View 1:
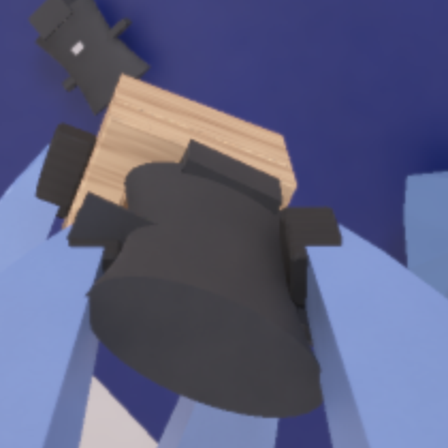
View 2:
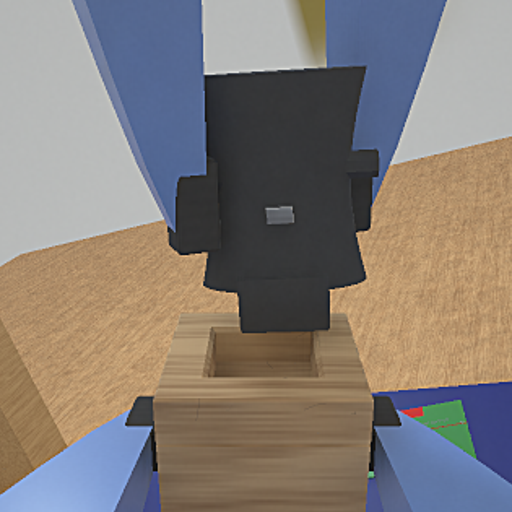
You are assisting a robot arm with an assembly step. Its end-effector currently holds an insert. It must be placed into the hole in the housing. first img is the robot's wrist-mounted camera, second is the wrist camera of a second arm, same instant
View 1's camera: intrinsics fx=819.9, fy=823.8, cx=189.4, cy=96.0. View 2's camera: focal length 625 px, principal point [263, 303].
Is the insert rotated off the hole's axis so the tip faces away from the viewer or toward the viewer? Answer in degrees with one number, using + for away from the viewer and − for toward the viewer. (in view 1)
2

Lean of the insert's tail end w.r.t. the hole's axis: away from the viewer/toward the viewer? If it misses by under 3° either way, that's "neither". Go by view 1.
neither

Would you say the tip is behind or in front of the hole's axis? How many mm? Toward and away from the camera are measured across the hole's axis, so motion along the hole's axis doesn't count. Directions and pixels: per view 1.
8.0 mm in front

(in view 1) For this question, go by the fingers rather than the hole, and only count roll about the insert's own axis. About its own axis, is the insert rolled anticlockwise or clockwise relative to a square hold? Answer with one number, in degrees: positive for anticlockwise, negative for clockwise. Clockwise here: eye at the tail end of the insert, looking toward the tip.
-25

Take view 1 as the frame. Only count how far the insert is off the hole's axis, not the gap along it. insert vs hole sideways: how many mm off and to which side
7.8 mm, right

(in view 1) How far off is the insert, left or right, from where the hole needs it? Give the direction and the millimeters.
7.8 mm right

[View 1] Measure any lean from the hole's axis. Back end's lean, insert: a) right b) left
b

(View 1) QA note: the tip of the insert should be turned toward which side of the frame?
Left

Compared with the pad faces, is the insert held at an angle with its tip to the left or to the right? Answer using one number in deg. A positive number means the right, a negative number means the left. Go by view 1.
2
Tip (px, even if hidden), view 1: [214, 198]
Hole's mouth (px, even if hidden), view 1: [167, 236]
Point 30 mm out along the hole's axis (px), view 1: [161, 342]
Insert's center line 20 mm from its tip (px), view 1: [211, 255]
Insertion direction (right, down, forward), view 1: [0.00, -0.31, 0.95]
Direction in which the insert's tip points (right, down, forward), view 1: [0.05, -0.28, 0.96]
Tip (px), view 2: [286, 315]
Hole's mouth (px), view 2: [263, 349]
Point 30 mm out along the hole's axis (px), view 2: [263, 175]
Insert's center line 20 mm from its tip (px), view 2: [280, 210]
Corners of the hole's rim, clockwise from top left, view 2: [215, 328], [311, 328], [319, 375], [207, 375]
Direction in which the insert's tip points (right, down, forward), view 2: [0.06, 0.93, 0.37]
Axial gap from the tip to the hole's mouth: 2.0 mm
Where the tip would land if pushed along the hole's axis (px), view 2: [285, 325]
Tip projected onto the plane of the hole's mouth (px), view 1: [214, 193]

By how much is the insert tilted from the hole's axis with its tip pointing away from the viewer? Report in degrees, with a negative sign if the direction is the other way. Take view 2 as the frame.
-1

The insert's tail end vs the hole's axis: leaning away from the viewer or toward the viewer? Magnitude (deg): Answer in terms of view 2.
1° away

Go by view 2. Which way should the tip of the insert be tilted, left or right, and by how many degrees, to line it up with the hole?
Left, 3 degrees
